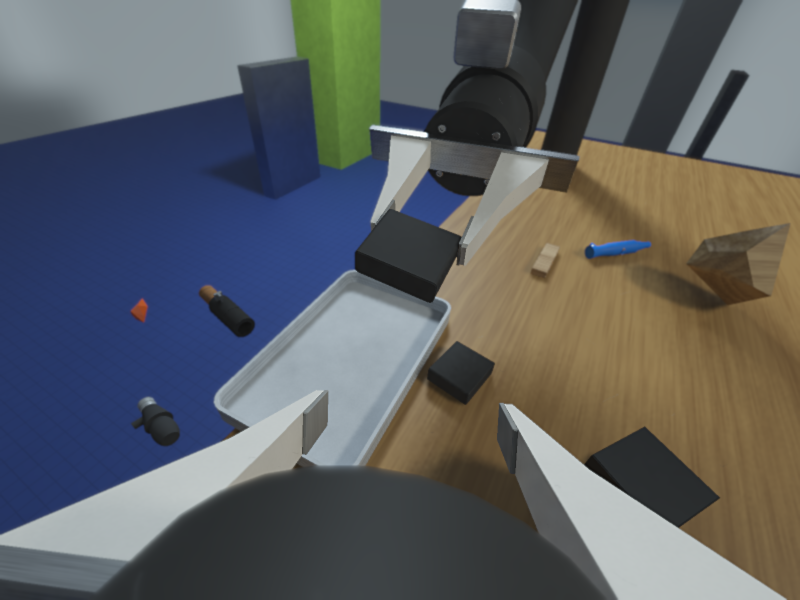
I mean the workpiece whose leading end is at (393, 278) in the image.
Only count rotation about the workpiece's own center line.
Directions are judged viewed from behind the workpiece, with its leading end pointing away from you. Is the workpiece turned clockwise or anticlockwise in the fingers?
Anticlockwise

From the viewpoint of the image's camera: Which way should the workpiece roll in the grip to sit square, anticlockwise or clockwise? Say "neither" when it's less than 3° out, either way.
Anticlockwise

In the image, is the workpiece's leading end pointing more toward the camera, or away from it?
Toward

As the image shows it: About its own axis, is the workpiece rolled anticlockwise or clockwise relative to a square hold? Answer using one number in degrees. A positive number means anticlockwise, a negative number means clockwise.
-8
